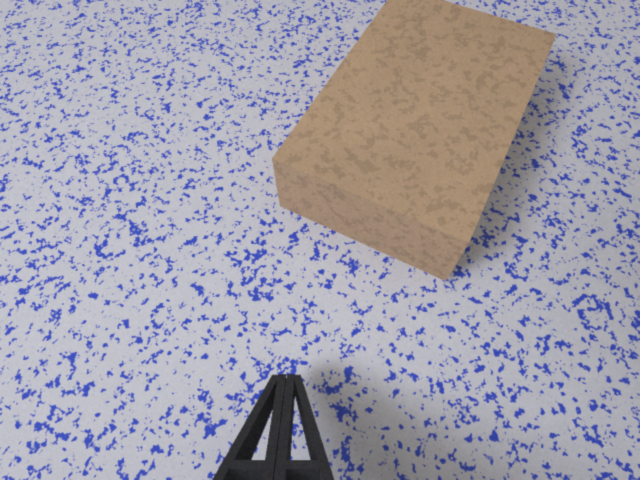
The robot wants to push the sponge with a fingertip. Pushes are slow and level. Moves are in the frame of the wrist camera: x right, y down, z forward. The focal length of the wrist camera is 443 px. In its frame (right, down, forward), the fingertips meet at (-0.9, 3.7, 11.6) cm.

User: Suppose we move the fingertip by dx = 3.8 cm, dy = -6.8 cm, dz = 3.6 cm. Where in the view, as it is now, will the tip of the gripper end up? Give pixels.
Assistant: (404, 151)

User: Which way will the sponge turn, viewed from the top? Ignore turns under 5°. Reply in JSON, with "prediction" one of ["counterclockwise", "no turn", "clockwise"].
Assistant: {"prediction": "no turn"}
